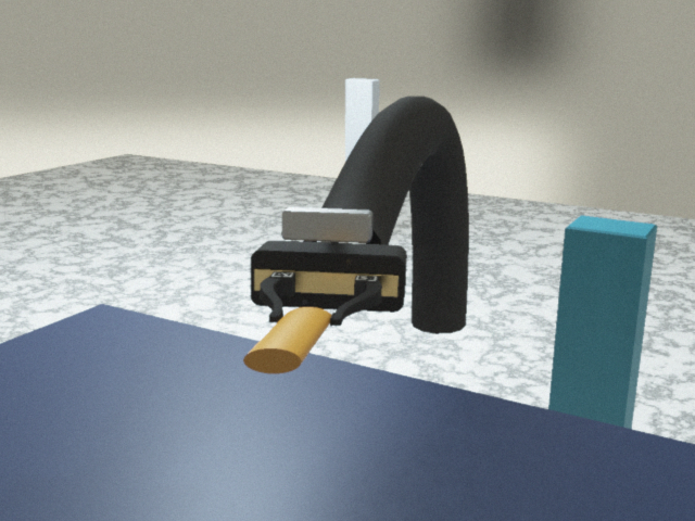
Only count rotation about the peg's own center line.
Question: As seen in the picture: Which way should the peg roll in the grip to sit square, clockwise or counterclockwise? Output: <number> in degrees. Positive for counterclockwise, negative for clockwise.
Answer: -3.8
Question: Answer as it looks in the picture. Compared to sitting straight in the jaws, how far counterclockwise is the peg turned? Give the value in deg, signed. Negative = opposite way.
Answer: 3.8
